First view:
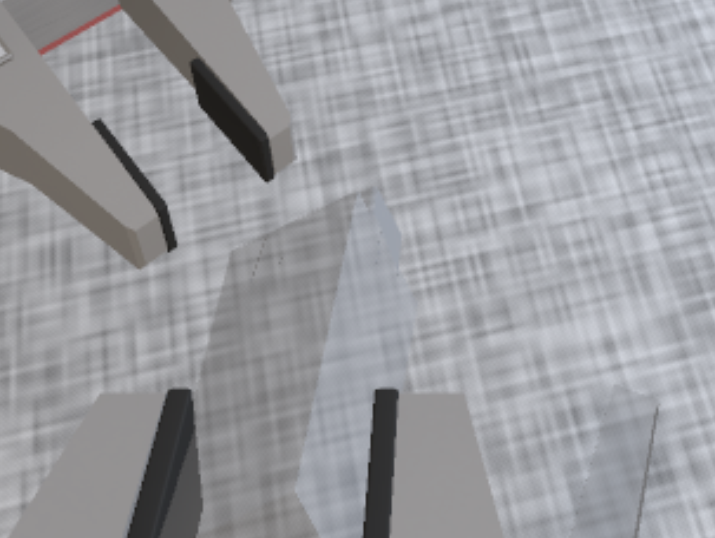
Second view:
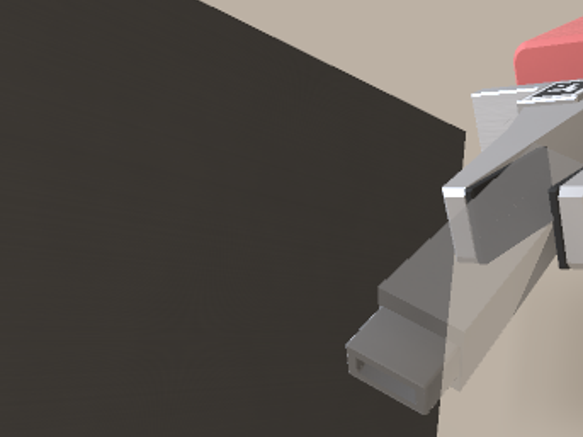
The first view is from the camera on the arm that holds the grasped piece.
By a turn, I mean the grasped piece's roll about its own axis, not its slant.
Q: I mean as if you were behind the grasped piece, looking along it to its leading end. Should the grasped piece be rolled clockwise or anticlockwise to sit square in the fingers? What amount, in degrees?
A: 26 degrees clockwise
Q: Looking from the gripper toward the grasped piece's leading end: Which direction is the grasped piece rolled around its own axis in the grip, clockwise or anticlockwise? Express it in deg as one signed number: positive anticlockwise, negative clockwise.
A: 26
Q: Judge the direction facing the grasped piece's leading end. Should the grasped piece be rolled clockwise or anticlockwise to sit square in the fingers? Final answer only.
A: anticlockwise
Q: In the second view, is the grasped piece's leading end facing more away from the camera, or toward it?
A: toward
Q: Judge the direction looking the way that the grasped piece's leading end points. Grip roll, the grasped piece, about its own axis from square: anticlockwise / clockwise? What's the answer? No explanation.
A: anticlockwise
